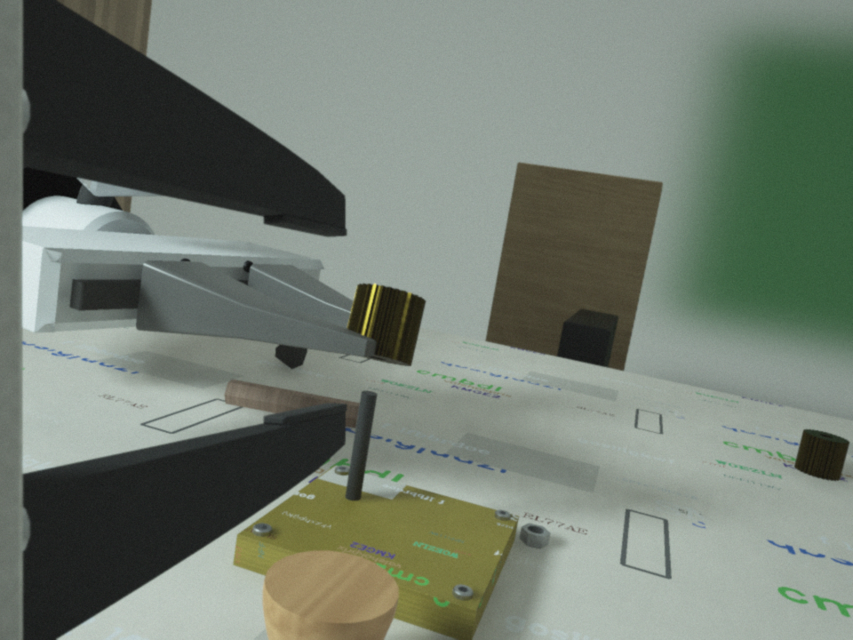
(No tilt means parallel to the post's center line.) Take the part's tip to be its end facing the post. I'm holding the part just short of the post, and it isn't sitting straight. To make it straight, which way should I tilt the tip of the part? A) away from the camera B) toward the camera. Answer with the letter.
A
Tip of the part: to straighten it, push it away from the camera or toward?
Away
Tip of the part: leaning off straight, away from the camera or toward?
Toward
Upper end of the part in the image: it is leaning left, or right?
right
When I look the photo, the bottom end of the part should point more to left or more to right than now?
right
